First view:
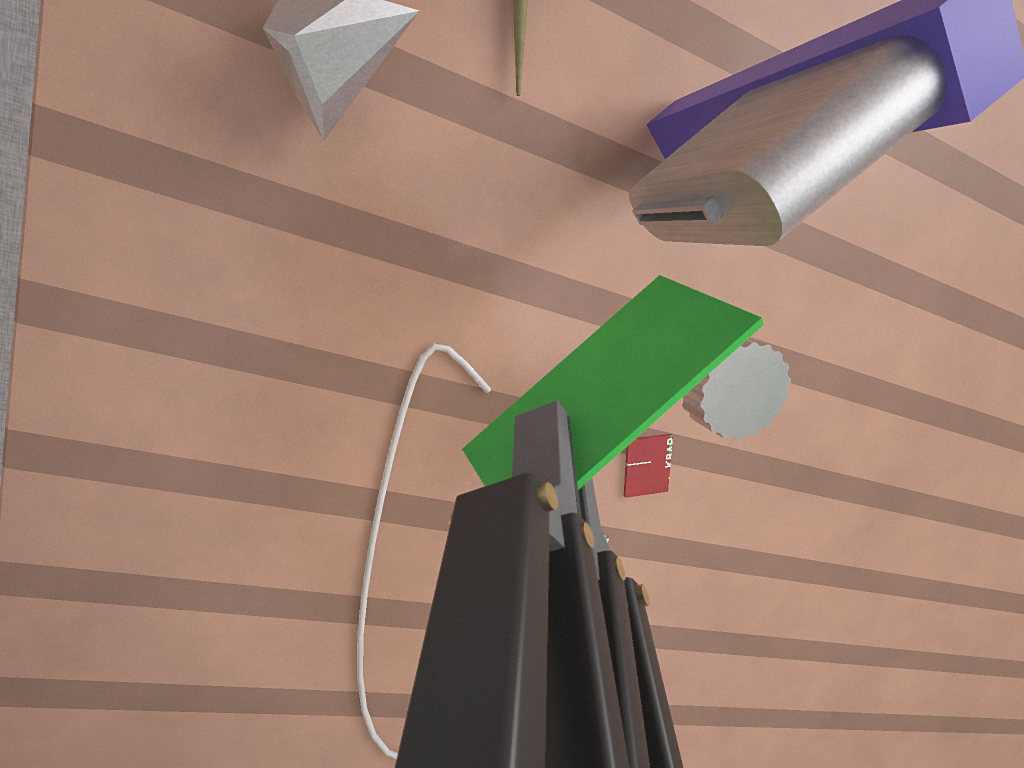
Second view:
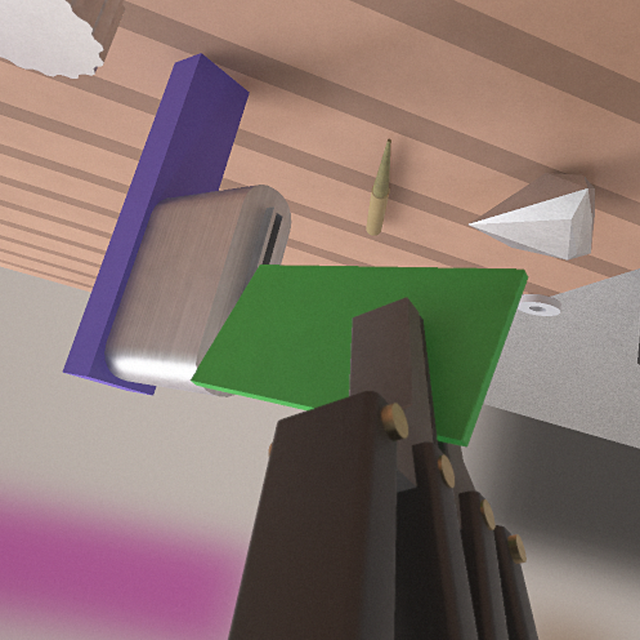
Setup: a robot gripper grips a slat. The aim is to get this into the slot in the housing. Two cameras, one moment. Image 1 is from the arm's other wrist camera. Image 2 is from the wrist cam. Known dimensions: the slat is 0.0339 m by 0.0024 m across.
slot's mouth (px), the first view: (667, 216)
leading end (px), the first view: (706, 296)
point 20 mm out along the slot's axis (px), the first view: (610, 263)
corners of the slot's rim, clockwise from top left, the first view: (635, 214), (702, 210), (707, 219), (640, 221)
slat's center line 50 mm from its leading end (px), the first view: (554, 431)
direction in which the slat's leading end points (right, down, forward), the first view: [0.75, -0.66, 0.02]
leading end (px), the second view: (229, 322)
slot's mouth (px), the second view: (264, 269)
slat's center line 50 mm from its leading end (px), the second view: (394, 340)
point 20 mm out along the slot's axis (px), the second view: (317, 268)
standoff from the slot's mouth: 10.8 mm
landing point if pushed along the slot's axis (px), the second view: (200, 320)
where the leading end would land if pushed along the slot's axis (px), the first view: (741, 268)

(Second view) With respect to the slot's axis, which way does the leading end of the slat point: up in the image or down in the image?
up

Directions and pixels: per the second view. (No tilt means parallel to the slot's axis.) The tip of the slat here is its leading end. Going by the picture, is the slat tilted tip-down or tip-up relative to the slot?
tip-up

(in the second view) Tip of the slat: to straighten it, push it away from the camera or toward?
Toward

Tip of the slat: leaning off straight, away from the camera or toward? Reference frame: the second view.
Away

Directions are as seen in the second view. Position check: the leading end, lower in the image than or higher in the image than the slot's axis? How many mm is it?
lower, 13.8 mm

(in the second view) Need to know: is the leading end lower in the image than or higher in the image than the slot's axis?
lower

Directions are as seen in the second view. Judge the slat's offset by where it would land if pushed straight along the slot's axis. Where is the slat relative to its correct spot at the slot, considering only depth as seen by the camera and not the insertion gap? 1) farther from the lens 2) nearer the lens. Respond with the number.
2

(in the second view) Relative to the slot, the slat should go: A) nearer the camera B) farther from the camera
B

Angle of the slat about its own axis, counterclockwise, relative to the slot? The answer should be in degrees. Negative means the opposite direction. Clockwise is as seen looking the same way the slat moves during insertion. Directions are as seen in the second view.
-16
